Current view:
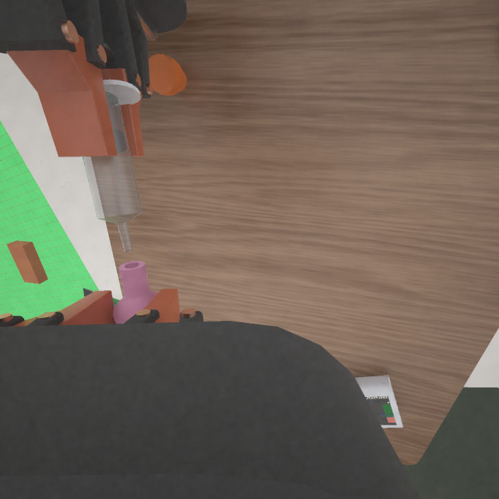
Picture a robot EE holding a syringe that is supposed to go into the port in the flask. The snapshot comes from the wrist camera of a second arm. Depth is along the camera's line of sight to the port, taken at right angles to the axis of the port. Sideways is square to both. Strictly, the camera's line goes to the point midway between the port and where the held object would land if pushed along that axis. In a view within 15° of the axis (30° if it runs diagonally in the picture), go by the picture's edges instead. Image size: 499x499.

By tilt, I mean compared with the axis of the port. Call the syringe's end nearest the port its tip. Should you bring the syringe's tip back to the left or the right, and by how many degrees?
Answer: The left, 2°

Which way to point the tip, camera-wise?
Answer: Away from the camera.

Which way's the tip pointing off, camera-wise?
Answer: Toward the camera.

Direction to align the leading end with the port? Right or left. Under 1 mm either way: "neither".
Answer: neither

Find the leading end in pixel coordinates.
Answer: [128, 250]

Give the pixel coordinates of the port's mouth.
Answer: [132, 265]

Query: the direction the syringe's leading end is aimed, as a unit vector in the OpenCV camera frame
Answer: [0.14, 0.97, 0.17]

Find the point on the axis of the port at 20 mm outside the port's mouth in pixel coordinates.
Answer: [123, 220]

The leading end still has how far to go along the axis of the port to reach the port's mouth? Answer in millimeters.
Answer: 7.0 mm

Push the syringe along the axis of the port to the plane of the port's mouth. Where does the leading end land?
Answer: [131, 265]

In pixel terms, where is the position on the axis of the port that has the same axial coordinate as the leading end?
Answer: [129, 250]
